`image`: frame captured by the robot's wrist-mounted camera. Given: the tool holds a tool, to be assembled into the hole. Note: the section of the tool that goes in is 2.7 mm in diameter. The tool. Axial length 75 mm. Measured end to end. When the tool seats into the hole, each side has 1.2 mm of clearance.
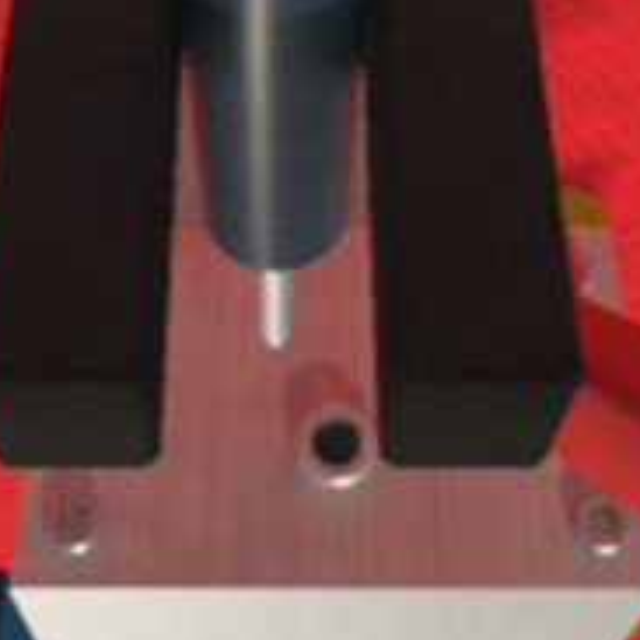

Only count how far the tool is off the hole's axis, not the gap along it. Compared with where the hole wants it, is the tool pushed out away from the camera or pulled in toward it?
Pulled in
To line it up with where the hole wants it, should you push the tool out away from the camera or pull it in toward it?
Push out
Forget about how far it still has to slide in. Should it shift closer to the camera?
No
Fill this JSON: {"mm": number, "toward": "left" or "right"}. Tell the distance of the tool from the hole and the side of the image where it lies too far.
{"mm": 6, "toward": "left"}
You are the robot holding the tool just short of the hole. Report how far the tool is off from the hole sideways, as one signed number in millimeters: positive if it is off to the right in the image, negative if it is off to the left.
-6 mm
